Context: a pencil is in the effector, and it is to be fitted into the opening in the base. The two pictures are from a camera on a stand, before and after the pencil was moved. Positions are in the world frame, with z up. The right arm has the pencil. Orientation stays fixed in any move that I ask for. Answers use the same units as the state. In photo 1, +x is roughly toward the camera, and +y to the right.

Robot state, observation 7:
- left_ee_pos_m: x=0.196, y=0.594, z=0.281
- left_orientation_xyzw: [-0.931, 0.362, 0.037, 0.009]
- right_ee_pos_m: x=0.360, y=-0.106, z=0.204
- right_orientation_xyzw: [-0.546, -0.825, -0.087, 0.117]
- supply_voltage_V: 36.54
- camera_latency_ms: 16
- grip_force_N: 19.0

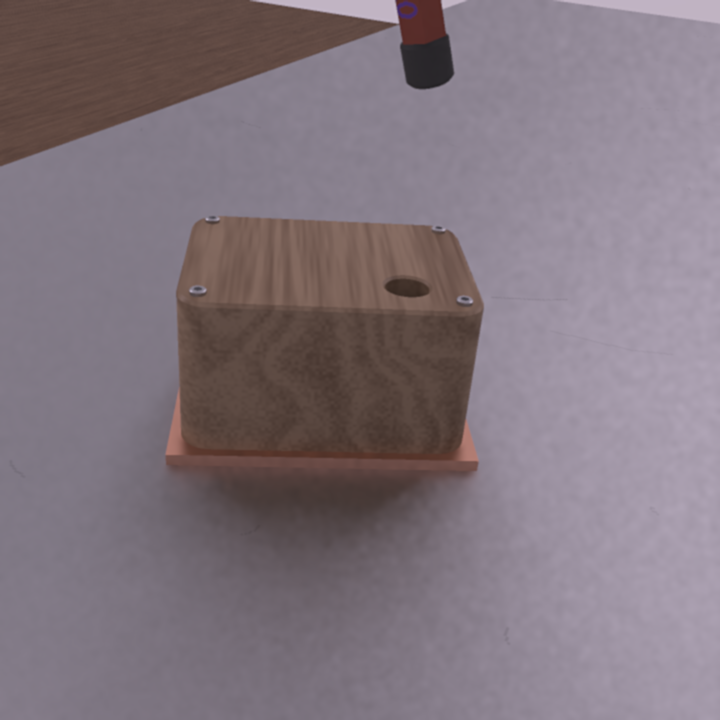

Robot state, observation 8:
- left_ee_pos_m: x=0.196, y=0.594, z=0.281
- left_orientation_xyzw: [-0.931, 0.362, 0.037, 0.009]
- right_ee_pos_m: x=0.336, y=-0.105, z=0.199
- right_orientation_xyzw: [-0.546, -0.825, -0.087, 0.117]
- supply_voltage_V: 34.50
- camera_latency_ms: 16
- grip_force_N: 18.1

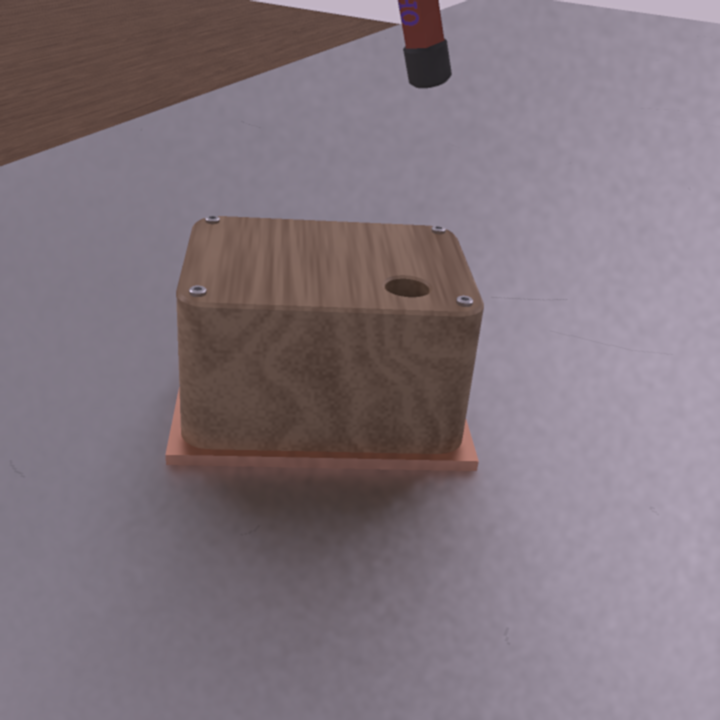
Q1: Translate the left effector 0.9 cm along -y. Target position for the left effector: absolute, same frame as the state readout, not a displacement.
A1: x=0.196, y=0.585, z=0.281
